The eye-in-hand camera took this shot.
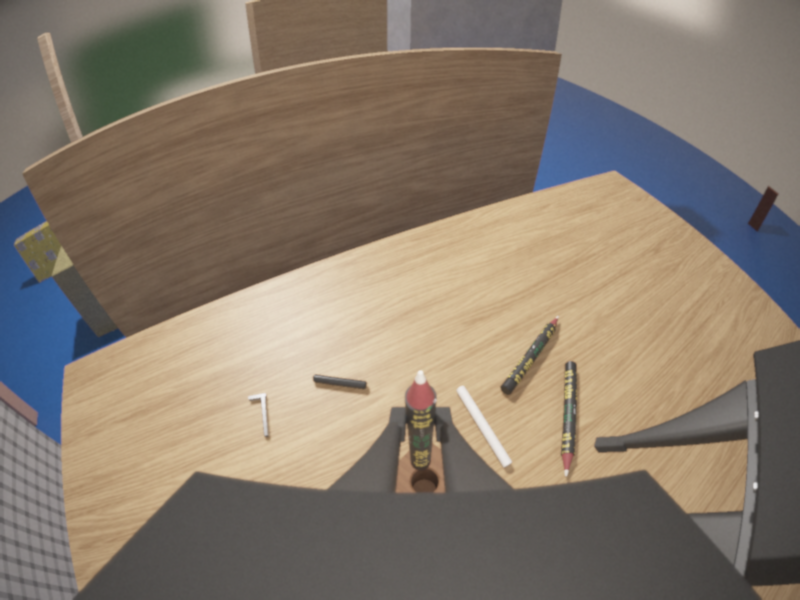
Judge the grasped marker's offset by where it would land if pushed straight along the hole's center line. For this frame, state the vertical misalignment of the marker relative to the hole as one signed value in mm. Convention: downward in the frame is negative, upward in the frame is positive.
+7.9 mm

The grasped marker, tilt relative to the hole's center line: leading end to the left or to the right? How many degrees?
0°

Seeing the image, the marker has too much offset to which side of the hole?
The left

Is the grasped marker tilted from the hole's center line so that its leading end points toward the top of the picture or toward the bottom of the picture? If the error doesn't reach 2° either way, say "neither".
neither
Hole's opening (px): (425, 481)
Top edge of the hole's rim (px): (424, 468)
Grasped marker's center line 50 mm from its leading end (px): (420, 436)
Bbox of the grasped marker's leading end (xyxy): [411, 453, 429, 469]
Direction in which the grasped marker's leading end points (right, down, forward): [0.05, 0.64, 0.76]

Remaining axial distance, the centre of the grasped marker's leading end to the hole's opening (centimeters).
Can't tell exactly when looking along the axis: probably 2.50 to 5.20 cm. A look from the side would settle it.
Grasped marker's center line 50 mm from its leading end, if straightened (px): (420, 438)
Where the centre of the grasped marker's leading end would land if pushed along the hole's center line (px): (420, 470)
